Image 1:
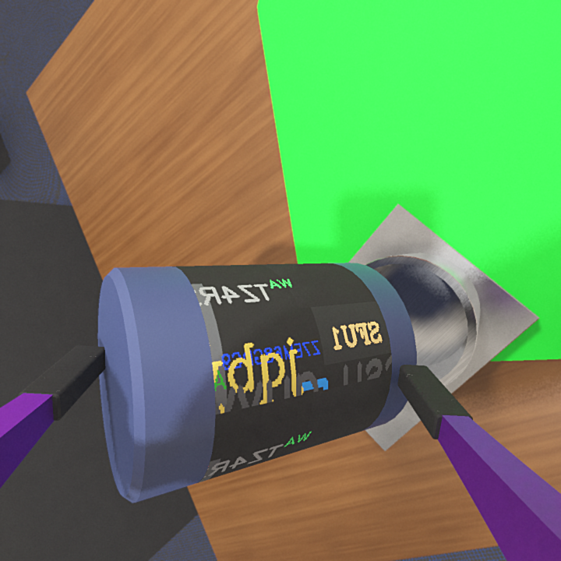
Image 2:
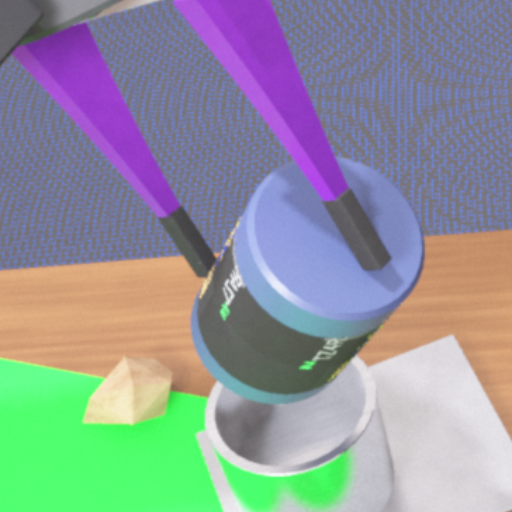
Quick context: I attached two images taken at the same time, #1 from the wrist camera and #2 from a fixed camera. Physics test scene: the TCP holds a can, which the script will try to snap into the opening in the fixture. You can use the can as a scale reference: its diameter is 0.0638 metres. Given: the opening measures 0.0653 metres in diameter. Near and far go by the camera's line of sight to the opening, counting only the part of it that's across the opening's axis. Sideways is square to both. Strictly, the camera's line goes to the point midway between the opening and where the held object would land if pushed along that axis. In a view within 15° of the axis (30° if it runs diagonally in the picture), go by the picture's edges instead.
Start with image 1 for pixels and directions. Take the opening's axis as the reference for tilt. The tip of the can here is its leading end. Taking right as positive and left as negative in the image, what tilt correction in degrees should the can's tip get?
-31°
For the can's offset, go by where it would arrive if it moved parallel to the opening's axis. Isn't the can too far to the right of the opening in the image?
No
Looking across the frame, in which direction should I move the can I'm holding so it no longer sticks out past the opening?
To the right.
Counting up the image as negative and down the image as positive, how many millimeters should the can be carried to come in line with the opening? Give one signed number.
+4 mm
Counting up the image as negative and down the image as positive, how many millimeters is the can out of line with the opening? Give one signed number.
-4 mm
